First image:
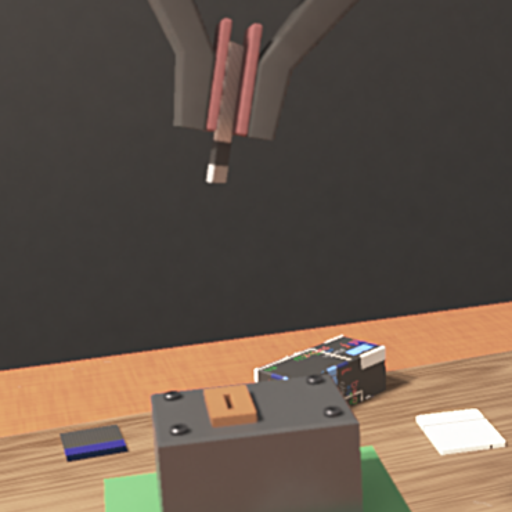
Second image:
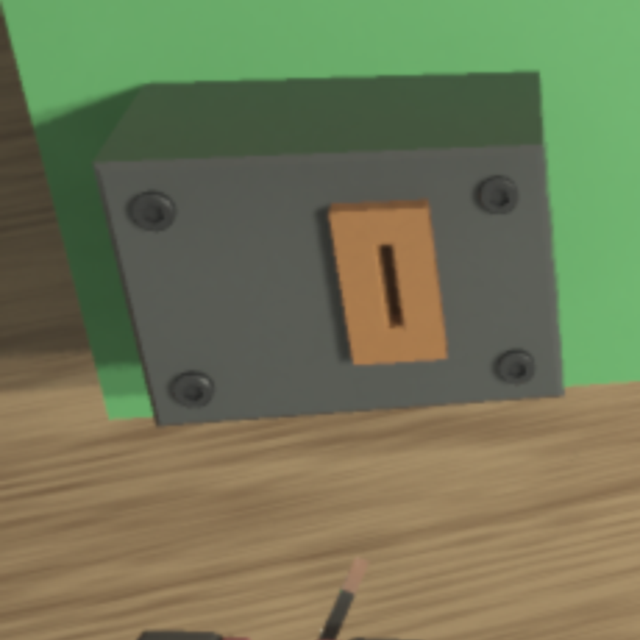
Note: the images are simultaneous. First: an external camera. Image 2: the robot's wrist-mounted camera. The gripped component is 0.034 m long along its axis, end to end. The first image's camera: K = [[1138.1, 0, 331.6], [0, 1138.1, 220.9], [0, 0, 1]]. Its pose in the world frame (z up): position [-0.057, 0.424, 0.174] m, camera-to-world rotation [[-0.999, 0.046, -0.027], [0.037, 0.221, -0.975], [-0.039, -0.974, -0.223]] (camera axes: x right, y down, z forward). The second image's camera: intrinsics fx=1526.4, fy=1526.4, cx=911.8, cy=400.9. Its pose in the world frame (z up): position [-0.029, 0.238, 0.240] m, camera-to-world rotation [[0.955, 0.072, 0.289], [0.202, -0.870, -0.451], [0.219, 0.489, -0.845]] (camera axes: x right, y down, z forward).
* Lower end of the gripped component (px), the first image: (216, 182)
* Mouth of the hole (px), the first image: (229, 400)
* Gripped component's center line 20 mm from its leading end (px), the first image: (228, 100)
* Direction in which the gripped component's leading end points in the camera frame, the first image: [-0.15, 0.99, 0.05]
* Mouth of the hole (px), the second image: (389, 288)
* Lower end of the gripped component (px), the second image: (345, 596)
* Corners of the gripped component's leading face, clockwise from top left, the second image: (355, 556), (369, 561), (335, 633), (322, 629)
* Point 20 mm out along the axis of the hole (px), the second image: (376, 368)
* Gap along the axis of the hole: 54.5 mm
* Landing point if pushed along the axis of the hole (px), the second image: (388, 322)
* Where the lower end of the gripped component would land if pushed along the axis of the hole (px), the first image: (229, 393)
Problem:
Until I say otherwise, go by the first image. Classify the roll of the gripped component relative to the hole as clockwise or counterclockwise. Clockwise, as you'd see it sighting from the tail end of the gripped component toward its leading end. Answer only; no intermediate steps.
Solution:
Clockwise
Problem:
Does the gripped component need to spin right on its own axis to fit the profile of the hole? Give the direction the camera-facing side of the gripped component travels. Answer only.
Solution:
Yes
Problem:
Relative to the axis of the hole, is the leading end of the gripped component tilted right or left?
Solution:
Left
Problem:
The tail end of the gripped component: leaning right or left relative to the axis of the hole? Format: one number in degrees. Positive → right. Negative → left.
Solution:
12
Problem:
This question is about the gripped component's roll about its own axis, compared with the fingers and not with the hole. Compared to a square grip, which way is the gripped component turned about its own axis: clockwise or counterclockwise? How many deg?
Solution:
26 degrees clockwise
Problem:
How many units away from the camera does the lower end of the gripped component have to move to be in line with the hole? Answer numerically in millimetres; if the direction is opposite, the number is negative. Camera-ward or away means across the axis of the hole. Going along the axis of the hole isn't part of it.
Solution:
-4.5
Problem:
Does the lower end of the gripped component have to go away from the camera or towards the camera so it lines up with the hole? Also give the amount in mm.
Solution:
4.5 mm towards
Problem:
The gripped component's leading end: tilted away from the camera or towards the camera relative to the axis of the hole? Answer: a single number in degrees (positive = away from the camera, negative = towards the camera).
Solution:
-9
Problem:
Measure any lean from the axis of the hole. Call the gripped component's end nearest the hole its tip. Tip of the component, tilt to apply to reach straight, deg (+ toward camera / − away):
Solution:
-9°
